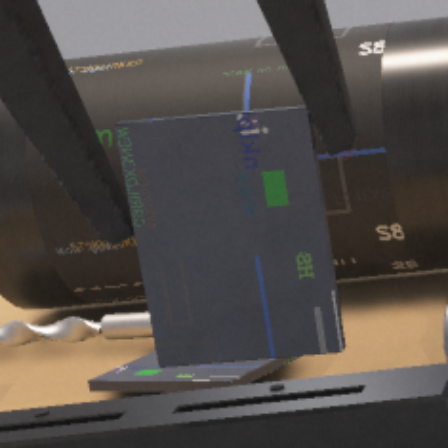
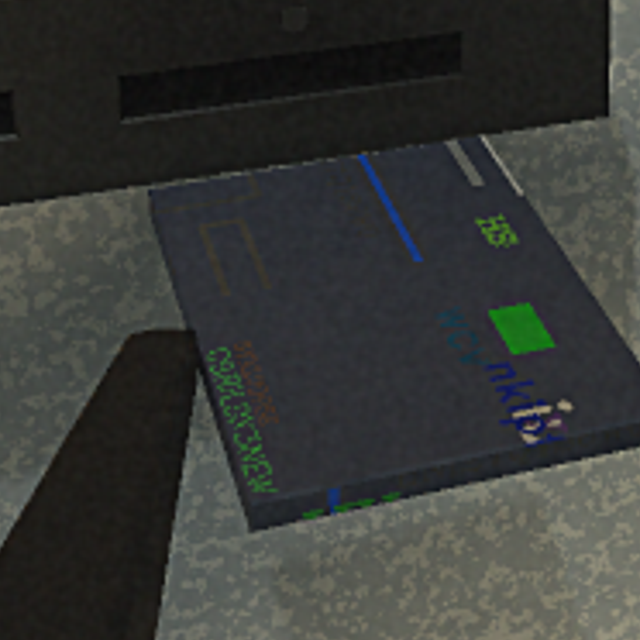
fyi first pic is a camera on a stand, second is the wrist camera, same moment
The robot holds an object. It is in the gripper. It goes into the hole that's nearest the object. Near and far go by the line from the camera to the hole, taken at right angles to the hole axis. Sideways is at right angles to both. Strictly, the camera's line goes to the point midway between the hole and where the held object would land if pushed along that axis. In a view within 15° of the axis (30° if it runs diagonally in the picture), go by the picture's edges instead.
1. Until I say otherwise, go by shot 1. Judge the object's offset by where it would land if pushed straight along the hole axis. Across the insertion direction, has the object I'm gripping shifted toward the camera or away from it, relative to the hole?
It has shifted toward the camera.
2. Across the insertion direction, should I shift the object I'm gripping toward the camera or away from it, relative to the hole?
I should shift it away from the camera.
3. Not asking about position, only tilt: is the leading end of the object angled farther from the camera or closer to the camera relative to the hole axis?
farther
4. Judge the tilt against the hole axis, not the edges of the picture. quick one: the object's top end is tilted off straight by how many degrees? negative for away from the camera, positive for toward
+3.3°
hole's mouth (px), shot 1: (269, 399)
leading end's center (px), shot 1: (253, 358)
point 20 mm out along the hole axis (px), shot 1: (243, 253)
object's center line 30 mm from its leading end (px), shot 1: (215, 130)
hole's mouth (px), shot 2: (296, 76)
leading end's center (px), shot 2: (320, 173)
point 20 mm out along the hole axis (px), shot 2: (363, 208)
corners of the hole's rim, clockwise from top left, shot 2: (120, 78), (461, 34), (462, 74), (123, 120)
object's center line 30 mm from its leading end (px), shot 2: (457, 448)
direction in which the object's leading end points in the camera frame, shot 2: [-0.30, -0.35, 0.89]
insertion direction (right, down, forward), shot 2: [-0.28, -0.30, 0.91]
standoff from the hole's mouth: 6.9 mm
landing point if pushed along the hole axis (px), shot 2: (299, 129)
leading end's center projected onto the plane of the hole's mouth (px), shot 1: (262, 408)
